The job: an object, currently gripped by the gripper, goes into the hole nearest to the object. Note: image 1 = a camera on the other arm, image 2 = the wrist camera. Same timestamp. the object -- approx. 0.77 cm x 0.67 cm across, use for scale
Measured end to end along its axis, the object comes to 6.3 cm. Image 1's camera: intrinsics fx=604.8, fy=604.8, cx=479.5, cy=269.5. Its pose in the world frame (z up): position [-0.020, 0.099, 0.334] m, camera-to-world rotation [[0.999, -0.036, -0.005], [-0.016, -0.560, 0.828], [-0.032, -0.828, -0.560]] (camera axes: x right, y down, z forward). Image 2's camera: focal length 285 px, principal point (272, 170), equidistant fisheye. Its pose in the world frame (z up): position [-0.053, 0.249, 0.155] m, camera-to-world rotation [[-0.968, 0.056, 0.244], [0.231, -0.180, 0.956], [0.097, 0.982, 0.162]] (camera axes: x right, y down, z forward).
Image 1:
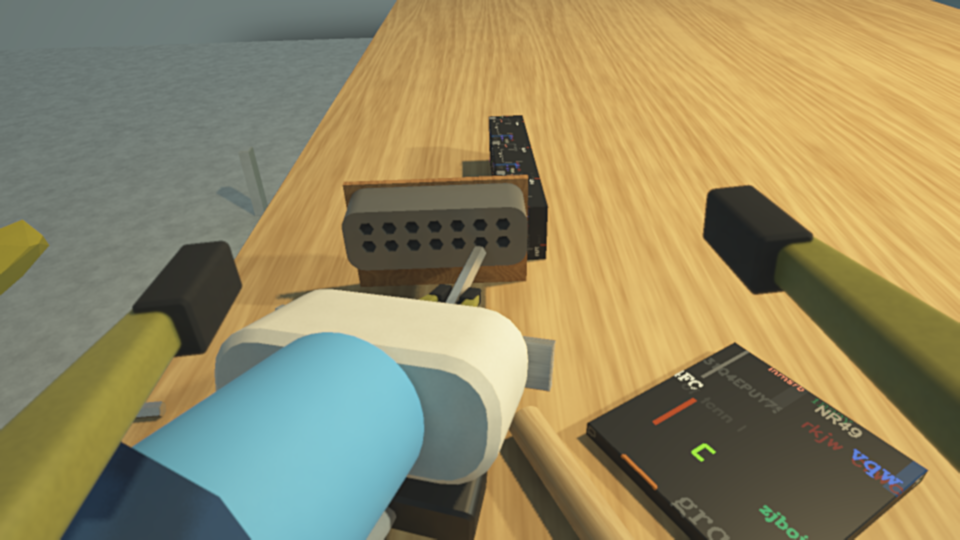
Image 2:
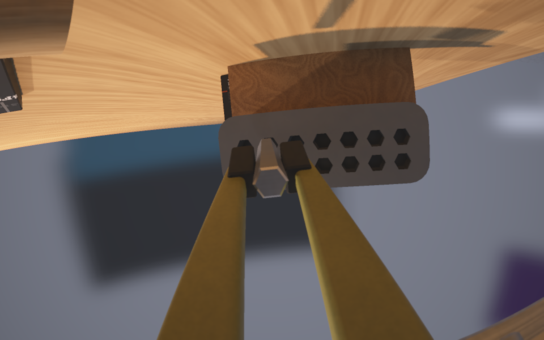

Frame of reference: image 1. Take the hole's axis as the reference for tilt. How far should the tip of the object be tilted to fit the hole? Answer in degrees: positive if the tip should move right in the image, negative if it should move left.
-14.9°
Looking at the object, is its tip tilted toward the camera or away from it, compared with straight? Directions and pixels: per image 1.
away
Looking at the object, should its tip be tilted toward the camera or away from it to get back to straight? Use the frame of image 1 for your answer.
toward
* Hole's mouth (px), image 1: (480, 242)
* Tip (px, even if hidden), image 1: (479, 251)
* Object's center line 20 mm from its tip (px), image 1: (469, 271)
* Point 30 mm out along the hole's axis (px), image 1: (481, 274)
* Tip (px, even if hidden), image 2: (266, 146)
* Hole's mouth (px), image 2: (269, 145)
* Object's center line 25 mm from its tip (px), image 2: (267, 155)
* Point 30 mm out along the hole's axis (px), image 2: (249, 153)
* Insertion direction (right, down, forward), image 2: [0.23, -0.18, 0.96]
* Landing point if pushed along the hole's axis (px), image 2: (271, 144)
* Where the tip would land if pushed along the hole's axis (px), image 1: (479, 243)
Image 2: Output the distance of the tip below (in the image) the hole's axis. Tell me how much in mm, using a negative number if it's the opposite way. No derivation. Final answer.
-1
